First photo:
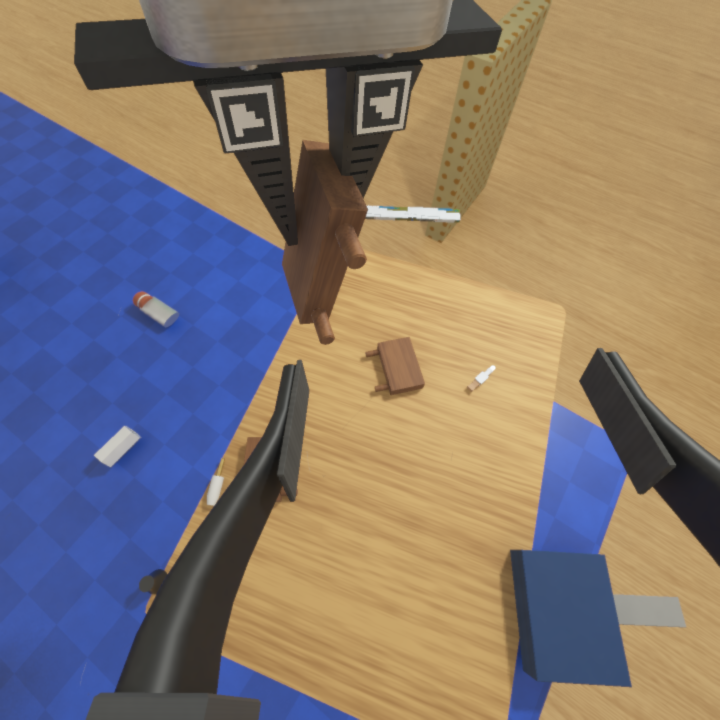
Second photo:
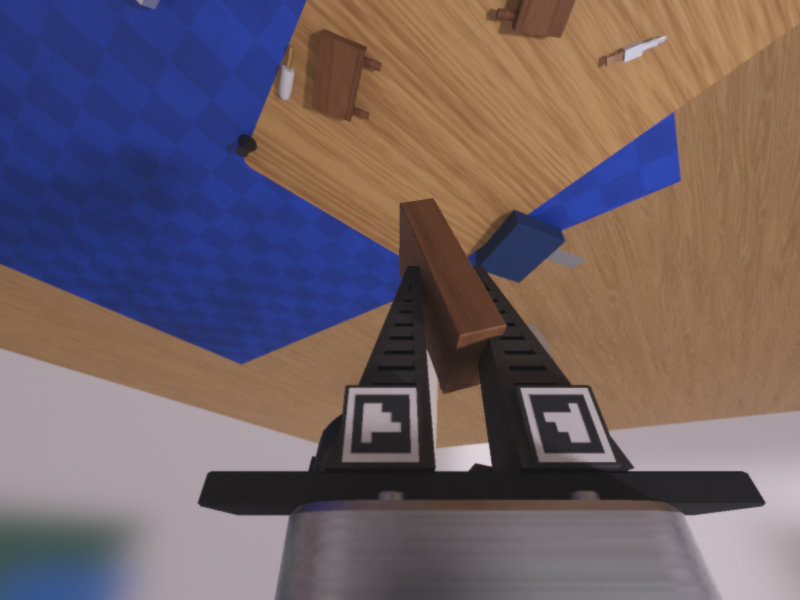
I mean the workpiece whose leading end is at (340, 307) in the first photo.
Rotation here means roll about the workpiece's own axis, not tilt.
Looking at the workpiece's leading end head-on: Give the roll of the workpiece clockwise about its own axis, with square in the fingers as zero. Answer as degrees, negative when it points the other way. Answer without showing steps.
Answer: 14.6
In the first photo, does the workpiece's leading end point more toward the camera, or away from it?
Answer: toward
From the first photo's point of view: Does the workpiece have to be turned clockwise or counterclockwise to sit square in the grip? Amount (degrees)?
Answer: counterclockwise, 14.6°
